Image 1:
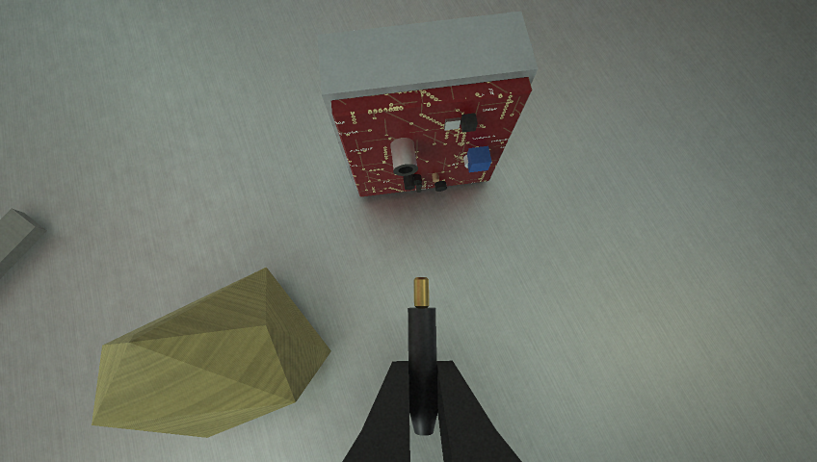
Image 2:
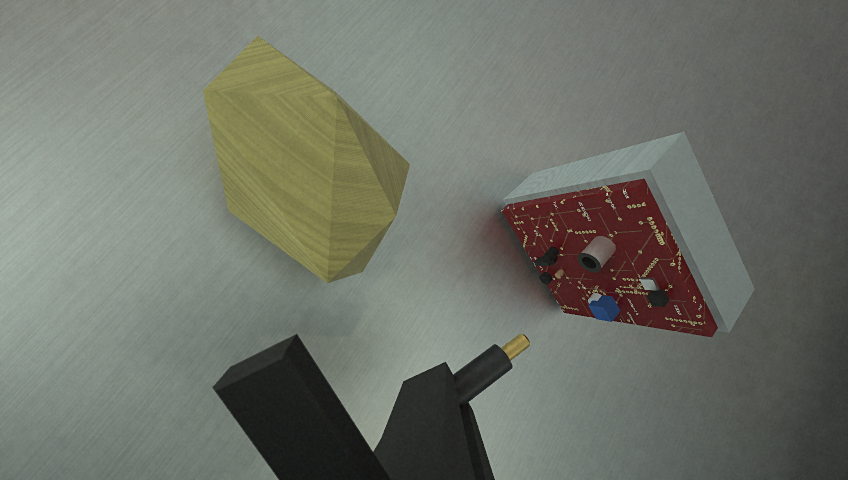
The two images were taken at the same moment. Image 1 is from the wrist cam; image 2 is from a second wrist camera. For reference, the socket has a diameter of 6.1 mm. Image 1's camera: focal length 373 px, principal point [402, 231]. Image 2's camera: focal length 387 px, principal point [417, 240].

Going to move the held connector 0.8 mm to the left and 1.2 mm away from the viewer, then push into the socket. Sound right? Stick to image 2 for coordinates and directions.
No. Swing the held connector's back end 11° to the right and 3° toward the viewer, pivoting on its tip. Then make that move, and slide it straight in.
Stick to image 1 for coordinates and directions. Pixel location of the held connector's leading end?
[421, 277]
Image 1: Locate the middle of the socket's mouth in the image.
[405, 170]
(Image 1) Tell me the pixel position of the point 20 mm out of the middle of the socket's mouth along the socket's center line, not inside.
[412, 216]
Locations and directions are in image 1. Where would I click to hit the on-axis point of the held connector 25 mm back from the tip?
[422, 348]
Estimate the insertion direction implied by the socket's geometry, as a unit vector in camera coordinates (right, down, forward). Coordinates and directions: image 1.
[-0.13, -0.95, 0.30]
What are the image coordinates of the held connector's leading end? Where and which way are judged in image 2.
[526, 338]
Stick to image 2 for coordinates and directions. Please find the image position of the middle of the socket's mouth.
[589, 262]
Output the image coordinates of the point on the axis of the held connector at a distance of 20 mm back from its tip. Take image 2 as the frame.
[483, 371]
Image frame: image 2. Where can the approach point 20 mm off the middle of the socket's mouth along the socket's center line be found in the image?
[561, 294]
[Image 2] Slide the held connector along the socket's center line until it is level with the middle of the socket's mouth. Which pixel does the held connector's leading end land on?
[591, 262]
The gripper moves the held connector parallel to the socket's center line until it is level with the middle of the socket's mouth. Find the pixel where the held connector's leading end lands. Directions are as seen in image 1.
[405, 168]
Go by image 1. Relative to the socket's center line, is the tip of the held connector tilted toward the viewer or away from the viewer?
toward
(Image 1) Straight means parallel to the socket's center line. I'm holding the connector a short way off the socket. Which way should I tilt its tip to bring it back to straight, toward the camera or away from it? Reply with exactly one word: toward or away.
away
